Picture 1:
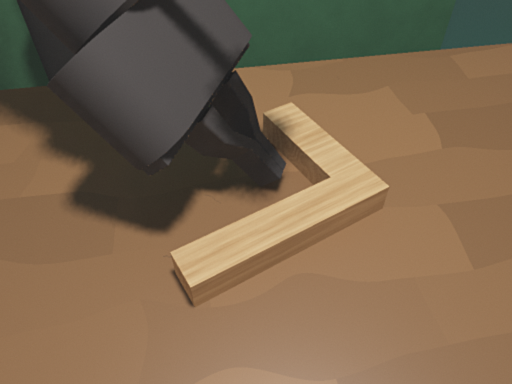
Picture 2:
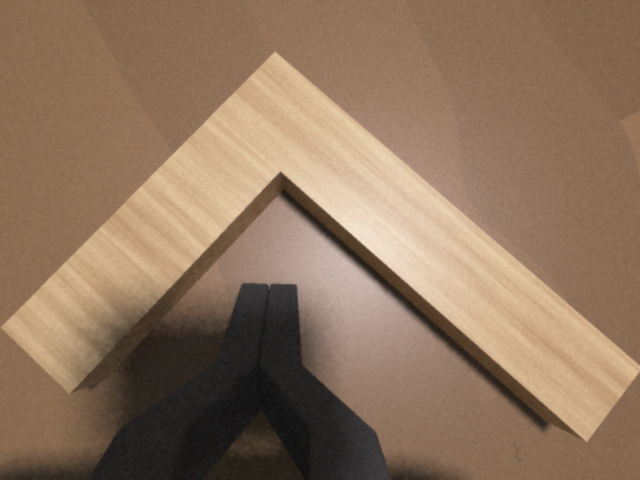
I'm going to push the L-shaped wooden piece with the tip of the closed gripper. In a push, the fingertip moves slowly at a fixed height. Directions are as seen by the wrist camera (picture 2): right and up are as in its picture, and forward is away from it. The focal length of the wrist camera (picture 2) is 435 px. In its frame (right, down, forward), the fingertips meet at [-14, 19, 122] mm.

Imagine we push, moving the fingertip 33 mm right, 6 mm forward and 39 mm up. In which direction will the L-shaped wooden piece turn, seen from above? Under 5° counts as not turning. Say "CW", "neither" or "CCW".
neither
